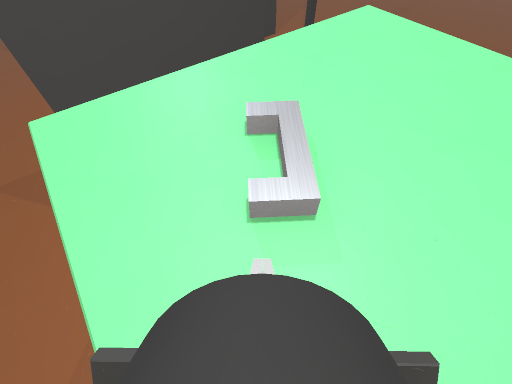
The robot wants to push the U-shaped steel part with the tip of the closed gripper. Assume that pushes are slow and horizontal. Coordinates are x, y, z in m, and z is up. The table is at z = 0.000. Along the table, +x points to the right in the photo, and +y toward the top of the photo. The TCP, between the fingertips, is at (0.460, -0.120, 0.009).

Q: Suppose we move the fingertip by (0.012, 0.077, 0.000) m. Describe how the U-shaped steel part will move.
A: It slides along with almost no turn.
